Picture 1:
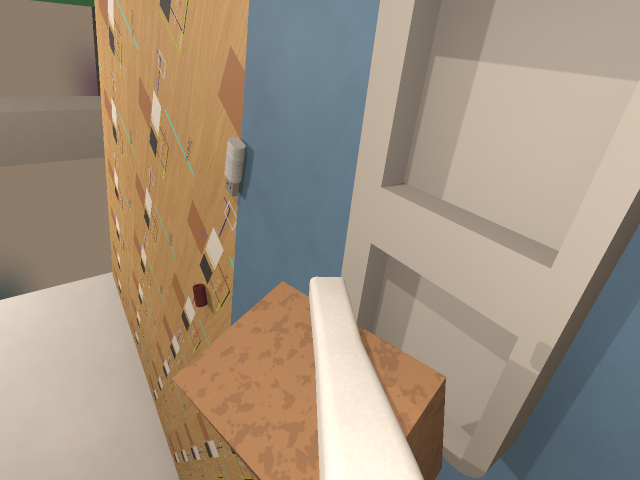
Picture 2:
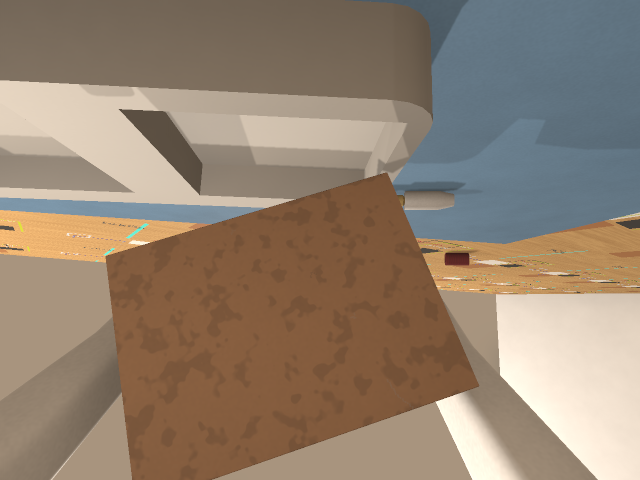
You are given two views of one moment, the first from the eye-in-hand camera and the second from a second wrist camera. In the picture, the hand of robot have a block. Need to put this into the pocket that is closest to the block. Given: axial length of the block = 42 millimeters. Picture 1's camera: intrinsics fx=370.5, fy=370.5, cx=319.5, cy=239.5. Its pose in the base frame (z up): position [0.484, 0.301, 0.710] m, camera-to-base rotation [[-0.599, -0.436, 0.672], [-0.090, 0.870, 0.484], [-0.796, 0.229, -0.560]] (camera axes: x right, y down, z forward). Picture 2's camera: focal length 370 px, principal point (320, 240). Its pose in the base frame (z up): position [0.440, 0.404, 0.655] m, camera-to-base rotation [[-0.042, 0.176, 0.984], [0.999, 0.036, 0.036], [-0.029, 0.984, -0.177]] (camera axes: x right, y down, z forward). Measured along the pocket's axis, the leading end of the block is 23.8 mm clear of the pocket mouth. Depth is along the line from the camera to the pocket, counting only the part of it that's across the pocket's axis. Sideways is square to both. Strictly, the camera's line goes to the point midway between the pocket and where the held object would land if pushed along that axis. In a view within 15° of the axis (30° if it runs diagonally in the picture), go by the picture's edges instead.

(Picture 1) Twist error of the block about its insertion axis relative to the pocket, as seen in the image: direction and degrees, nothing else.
counterclockwise 3°
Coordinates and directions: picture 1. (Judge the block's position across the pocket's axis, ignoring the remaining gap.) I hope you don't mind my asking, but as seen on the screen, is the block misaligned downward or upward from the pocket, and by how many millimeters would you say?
Upward, 1.0 mm
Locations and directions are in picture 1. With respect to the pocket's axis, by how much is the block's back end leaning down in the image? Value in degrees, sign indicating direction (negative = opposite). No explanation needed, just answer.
18
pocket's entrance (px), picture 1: (413, 347)
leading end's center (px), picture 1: (362, 374)
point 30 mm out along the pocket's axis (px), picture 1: (350, 385)
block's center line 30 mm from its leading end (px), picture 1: (298, 453)
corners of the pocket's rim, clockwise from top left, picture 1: (370, 243), (518, 337), (460, 461), (350, 354)
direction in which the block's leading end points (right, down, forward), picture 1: [0.66, -0.57, 0.49]
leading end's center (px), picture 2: (272, 255)
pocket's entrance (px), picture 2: (276, 168)
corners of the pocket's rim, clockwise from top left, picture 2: (118, 109), (409, 123), (363, 201), (199, 195)
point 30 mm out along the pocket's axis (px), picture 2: (270, 278)
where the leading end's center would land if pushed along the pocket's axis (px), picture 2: (276, 170)
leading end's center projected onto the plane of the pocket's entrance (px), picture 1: (411, 345)
